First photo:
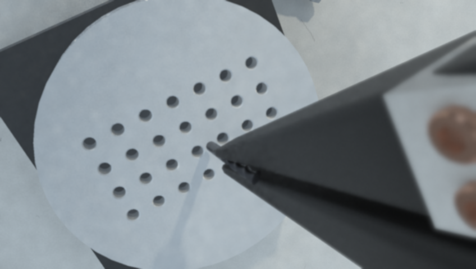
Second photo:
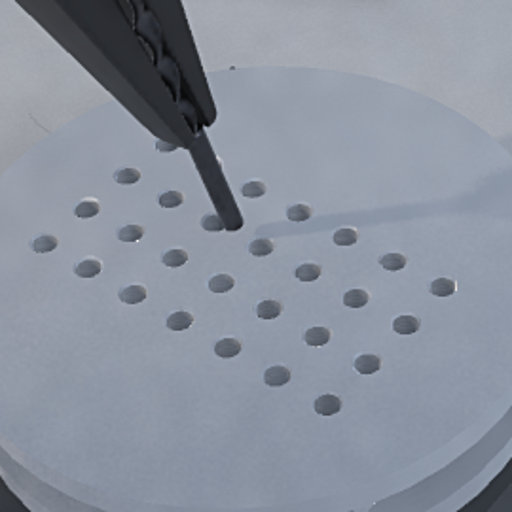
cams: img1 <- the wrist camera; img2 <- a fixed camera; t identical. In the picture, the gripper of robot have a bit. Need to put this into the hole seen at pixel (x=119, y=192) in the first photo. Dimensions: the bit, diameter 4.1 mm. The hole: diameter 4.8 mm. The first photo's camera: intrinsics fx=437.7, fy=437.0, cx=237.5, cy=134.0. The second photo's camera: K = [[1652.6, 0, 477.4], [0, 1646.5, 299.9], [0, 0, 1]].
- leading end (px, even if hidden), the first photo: [211, 146]
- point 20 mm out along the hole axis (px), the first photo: [122, 216]
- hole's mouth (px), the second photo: [405, 323]
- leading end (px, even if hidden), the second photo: [233, 224]
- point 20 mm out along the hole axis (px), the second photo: [401, 246]
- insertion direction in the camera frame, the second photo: [0.00, 0.67, 0.74]
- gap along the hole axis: 3 mm
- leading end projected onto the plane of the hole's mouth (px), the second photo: [235, 236]
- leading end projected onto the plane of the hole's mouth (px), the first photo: [209, 143]
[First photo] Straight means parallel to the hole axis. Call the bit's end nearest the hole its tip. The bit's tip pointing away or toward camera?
away
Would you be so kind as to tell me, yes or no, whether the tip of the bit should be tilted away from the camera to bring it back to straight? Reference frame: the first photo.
No
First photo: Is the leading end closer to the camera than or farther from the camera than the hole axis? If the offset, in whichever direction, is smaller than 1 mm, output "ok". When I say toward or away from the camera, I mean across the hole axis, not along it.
closer
